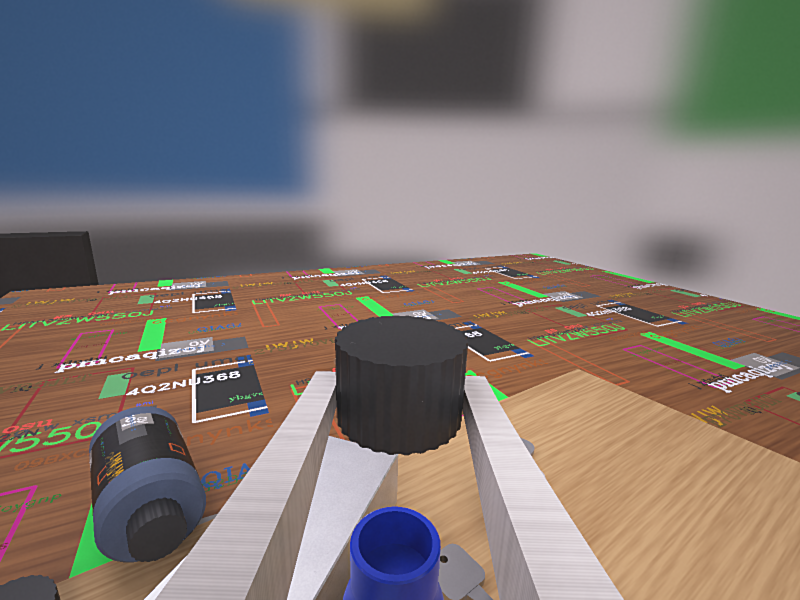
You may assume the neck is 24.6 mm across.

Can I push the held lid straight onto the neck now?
Yes. It's lined up and straight, so push it straight on.
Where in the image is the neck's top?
(395,540)
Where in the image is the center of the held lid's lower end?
(399,414)
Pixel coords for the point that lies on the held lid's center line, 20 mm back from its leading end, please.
(401,338)
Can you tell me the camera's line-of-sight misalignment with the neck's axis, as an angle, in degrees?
43°
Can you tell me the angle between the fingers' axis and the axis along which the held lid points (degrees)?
90°
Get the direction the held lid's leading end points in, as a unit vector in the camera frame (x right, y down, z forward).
[-0.03, 0.96, 0.29]
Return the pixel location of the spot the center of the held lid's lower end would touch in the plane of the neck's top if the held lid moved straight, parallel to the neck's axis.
(395,540)
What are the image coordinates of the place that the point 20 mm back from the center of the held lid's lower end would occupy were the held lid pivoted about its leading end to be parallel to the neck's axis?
(401,338)
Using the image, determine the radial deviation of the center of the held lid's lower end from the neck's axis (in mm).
0.1 mm
